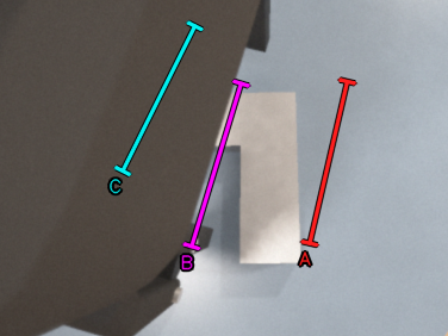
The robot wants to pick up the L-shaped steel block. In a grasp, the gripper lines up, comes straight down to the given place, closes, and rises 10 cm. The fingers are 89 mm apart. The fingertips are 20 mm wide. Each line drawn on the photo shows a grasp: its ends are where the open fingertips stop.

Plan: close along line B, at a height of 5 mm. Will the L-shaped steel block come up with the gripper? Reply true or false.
true
